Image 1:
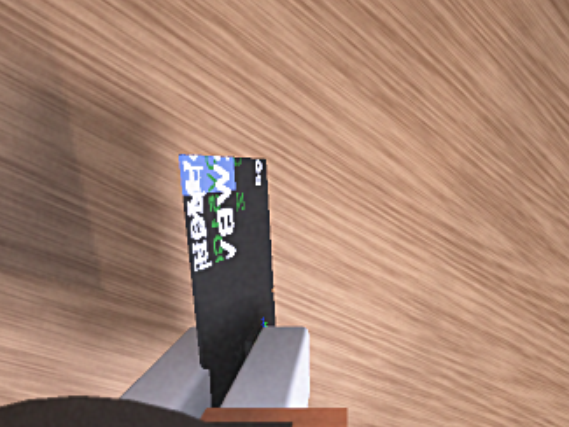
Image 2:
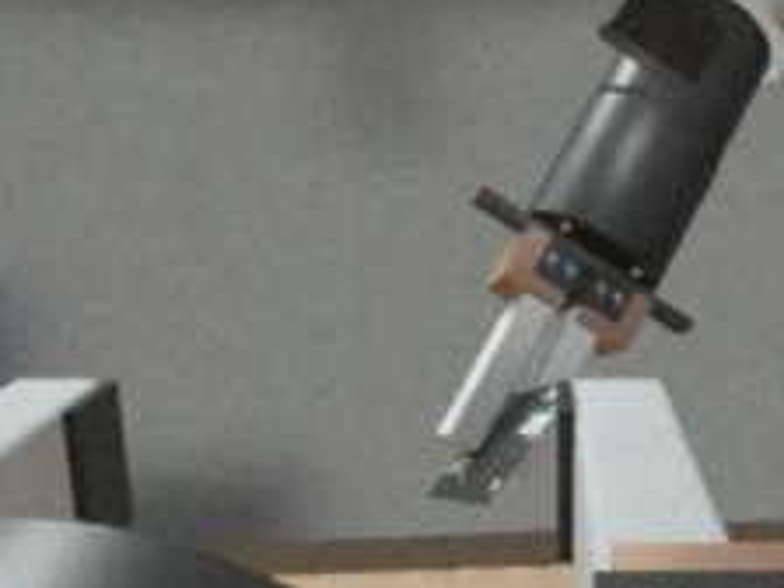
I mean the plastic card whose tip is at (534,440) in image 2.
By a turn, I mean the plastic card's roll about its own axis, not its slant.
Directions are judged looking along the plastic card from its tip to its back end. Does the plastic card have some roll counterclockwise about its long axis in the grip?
No
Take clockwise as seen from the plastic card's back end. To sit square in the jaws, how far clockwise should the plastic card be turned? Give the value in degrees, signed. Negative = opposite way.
10
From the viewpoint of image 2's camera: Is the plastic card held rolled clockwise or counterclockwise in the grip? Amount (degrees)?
Clockwise, 10°
